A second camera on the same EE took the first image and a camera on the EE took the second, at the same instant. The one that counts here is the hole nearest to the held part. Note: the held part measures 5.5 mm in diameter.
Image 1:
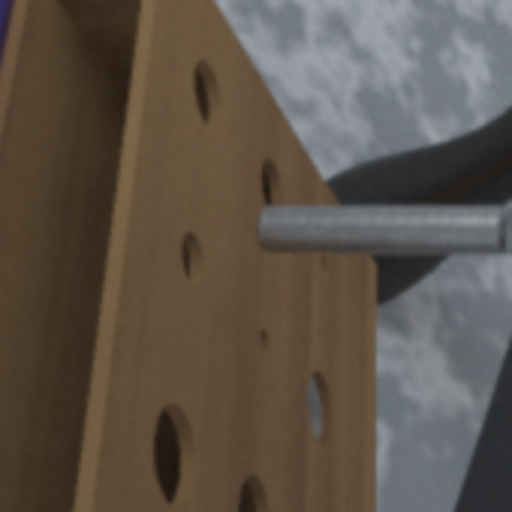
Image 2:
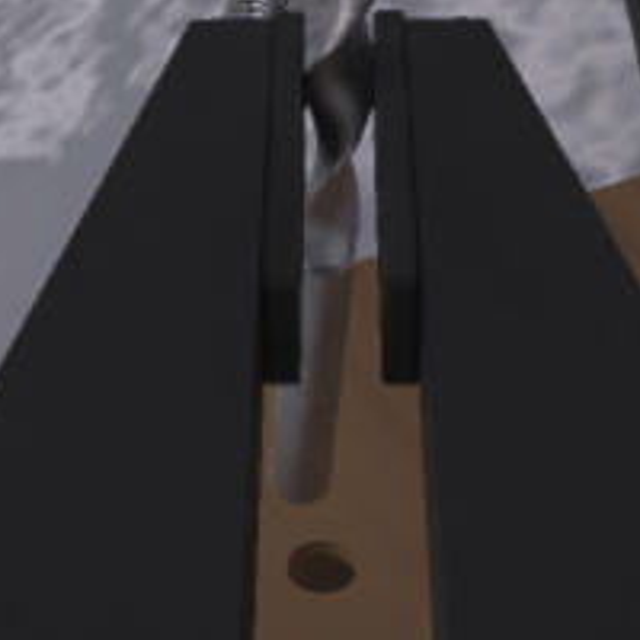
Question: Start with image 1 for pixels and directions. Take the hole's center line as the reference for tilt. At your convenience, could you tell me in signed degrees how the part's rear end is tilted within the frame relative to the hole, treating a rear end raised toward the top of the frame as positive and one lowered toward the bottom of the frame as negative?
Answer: -9°
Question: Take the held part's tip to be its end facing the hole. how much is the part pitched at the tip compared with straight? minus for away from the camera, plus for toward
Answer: -5°
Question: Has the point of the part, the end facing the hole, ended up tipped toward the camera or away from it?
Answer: Away from it
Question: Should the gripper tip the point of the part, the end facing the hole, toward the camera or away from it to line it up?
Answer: Toward the camera
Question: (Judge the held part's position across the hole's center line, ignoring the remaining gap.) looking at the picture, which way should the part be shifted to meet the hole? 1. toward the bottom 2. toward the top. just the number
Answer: 1
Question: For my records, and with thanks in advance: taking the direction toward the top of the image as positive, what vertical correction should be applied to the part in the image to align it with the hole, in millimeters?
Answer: -2.1 mm
